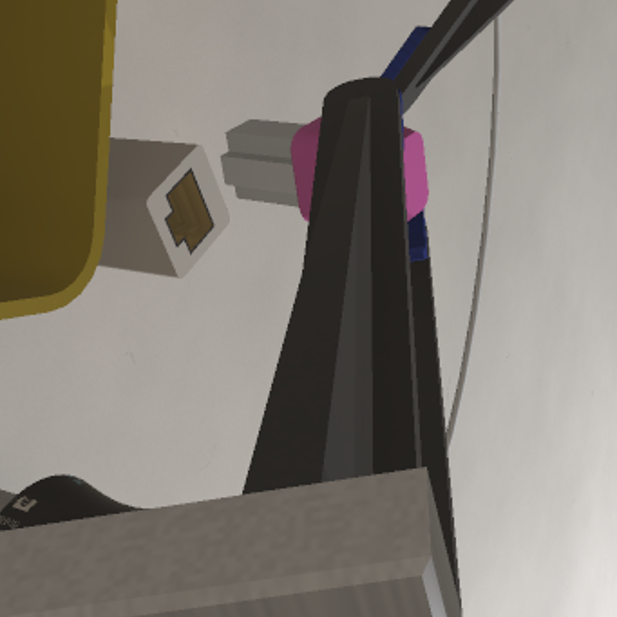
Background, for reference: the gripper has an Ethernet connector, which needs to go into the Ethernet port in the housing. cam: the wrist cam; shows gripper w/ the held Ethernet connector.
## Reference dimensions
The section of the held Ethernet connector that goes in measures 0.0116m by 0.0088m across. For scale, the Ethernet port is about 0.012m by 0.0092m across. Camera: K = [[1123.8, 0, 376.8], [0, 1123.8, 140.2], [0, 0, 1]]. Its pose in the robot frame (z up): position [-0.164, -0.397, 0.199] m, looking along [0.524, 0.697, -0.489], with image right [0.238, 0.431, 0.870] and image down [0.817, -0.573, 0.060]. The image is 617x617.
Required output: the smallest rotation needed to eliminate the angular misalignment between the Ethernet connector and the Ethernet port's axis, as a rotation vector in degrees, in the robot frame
[-3, 1, 0]

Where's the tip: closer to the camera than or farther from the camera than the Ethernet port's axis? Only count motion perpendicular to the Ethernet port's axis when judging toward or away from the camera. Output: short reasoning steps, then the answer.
Tip at (242,158), Ethernet port at (190,211)
Gap along the axis ≈ 11.0 mm
Pushed straight in, it lands at (190,154)
Its miss has a component of 6.5 px closer to the camera
Scale that way ≈ 3.69 px/mm
Offset = 6.5 / 3.69 = 1.8 mm
Answer: Closer

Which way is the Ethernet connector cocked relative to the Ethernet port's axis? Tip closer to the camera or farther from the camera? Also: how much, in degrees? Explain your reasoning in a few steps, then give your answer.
If it were straight, the Ethernet connector would be seen about 54° from end-on
It's seen about 51° from end-on
Its back end leans 54 - 51 = 3° closer to the camera, so its tip points farther from the camera
Answer: Farther, 3 deg

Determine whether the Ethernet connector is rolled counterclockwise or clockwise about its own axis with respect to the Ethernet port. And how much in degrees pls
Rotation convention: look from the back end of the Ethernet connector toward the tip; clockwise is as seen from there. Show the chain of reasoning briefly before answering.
Across its tip, its midline runs from (237,125) to (247,190)
Matched to the Ethernet port, that would run from (231,129) to (253,186)
So it's rolled about 15° clockwise
Answer: Clockwise, 15 deg

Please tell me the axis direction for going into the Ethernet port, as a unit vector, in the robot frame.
[0.00, 0.00, -1.00]

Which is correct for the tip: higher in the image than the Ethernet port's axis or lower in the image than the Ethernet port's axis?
Higher

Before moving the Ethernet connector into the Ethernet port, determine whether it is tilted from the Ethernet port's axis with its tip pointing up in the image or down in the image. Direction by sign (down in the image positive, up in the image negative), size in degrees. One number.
-2

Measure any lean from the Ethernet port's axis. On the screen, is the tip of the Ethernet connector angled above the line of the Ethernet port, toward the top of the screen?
Yes

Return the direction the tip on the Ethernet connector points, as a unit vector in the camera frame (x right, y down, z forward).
[-0.84, -0.08, 0.53]

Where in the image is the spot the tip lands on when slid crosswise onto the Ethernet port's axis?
(242,217)
